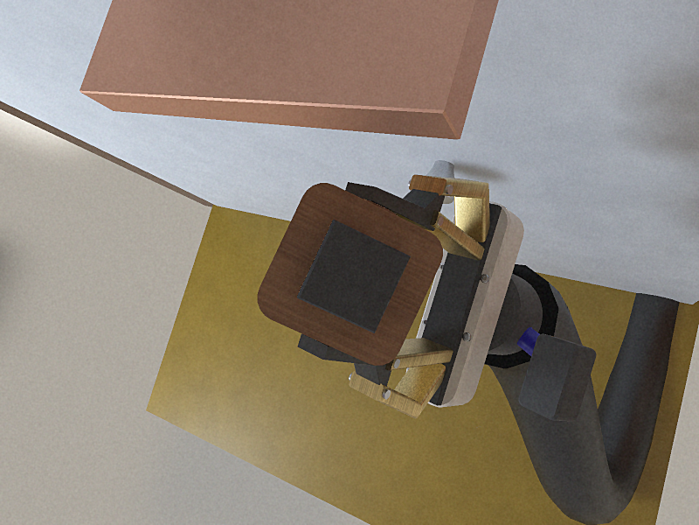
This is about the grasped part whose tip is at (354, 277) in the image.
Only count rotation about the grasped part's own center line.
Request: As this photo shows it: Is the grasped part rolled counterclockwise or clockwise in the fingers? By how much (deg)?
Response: Clockwise, 8.3°
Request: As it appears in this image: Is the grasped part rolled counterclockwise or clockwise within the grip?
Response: Clockwise
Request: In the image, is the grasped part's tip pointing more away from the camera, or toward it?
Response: Toward
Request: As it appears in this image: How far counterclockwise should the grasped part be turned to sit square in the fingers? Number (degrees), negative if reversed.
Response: +8.3
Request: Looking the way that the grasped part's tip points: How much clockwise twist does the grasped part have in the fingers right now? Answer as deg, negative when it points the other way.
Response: -8.3
